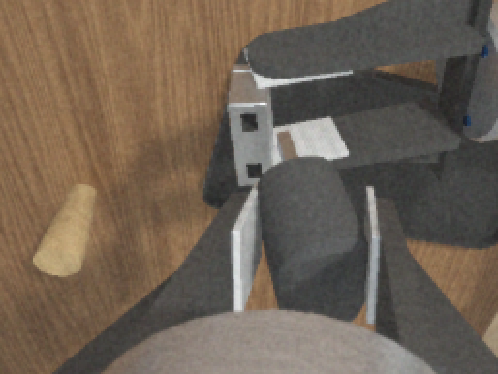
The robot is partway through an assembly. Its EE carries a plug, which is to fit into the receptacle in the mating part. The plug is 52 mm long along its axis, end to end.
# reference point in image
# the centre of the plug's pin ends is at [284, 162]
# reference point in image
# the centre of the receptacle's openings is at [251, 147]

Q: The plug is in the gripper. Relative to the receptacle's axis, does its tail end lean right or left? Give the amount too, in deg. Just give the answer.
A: Right, 12°
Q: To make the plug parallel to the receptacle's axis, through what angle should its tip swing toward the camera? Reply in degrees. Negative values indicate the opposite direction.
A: 0
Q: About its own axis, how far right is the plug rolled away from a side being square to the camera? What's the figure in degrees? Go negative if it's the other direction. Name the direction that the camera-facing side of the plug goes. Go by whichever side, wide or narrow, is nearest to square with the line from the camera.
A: 10
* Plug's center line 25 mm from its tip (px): [302, 219]
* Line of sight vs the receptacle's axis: 42°
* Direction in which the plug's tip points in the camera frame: [-0.30, -0.65, 0.70]
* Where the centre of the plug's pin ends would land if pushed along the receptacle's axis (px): [283, 146]
